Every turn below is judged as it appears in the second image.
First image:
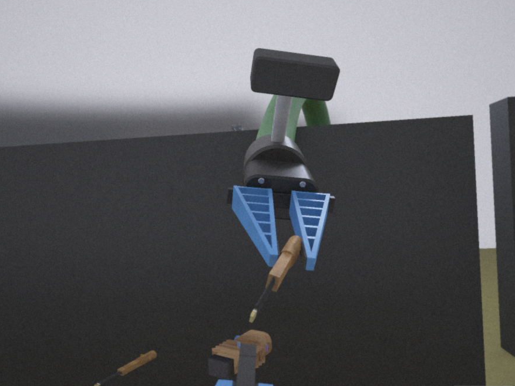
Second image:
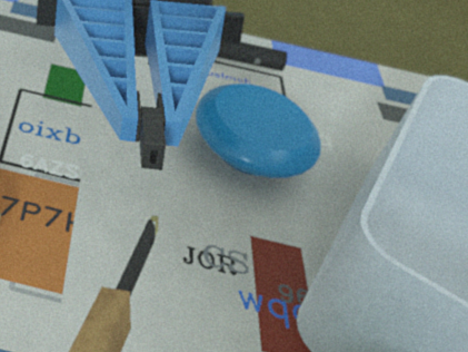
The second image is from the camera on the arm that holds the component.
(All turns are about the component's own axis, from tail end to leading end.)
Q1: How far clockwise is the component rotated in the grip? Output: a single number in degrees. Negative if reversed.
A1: -7
